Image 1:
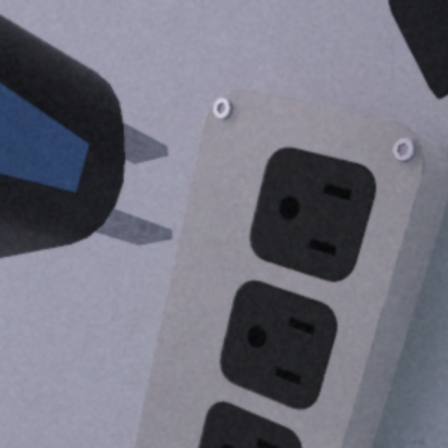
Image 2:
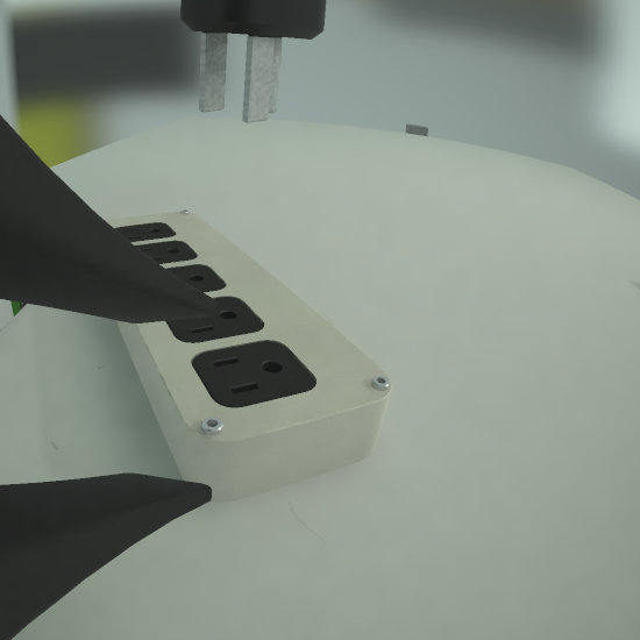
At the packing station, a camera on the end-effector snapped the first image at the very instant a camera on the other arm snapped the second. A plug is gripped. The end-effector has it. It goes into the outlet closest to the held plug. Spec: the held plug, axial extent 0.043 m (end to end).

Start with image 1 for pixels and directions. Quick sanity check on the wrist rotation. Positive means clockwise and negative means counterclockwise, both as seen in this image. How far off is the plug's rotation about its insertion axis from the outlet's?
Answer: -24°

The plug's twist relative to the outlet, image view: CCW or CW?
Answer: CCW

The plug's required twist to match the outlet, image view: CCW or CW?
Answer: CW

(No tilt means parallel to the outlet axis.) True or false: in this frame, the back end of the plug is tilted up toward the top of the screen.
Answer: True

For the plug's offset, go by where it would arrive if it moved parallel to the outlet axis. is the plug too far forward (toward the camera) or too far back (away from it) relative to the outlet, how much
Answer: too far forward, 1.7 mm

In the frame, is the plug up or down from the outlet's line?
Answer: It's down from the line in the frame.
